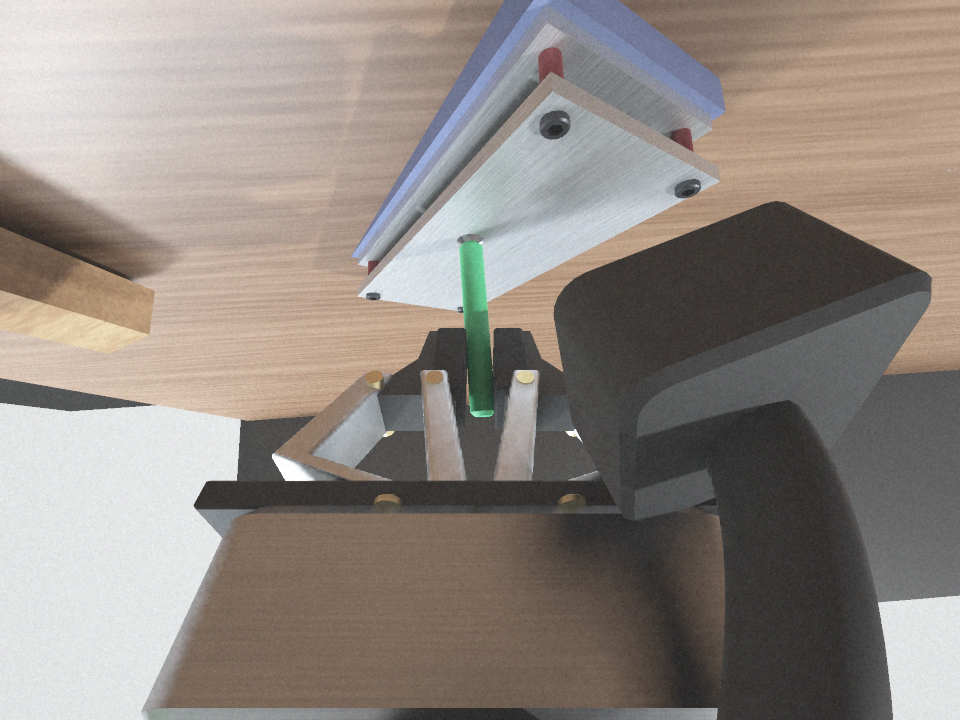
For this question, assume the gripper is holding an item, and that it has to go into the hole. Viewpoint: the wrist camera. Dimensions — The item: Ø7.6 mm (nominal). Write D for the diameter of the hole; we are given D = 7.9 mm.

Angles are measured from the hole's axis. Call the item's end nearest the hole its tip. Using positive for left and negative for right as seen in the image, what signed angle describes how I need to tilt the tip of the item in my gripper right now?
-2°
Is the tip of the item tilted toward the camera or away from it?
away
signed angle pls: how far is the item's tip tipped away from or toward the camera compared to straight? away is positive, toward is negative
+2°
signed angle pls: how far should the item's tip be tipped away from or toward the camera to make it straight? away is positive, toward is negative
-2°
